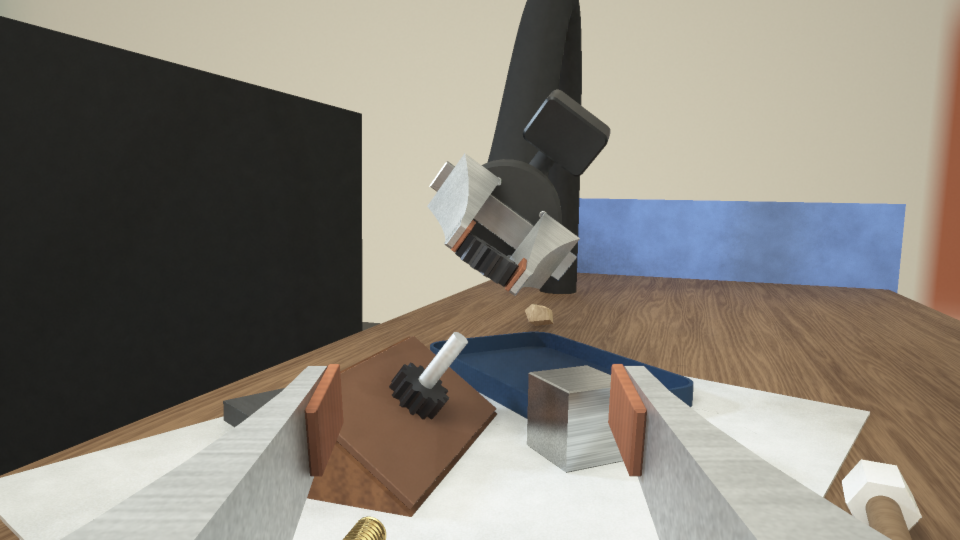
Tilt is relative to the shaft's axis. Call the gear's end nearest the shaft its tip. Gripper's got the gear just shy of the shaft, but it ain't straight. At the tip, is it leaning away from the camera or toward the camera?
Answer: Toward
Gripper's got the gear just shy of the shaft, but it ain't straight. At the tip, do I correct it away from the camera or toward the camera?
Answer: Away
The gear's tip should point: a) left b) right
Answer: a
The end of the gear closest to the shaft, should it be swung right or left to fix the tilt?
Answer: It should be swung left.
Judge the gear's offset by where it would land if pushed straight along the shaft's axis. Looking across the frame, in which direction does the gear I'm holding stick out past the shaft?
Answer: To the left.
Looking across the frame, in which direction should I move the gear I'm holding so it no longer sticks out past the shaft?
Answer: To the right.
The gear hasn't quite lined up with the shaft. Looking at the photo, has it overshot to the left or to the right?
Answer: It has overshot to the left.
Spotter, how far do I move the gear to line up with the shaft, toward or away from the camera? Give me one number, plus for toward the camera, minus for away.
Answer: -5.8 mm
